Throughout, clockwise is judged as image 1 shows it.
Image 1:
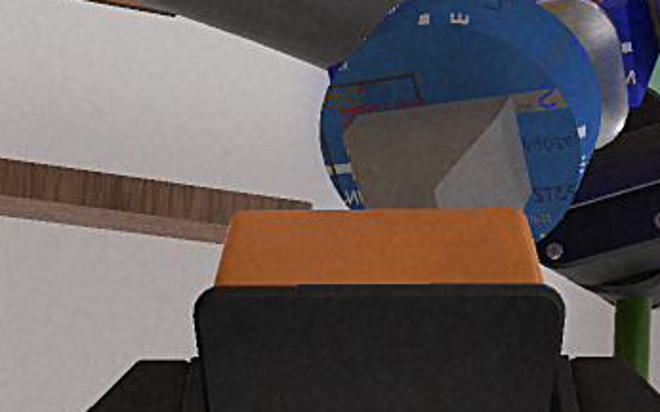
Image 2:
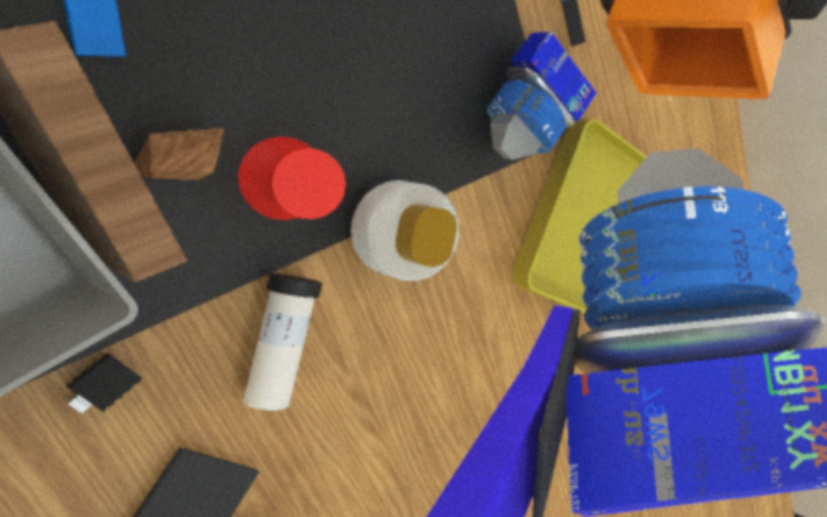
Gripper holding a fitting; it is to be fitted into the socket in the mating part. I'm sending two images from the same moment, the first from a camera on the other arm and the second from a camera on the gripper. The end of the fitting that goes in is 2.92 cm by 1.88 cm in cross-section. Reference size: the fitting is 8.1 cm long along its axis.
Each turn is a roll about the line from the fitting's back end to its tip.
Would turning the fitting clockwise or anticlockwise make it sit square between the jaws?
anticlockwise
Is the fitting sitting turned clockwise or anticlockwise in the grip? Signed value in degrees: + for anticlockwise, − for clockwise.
-7
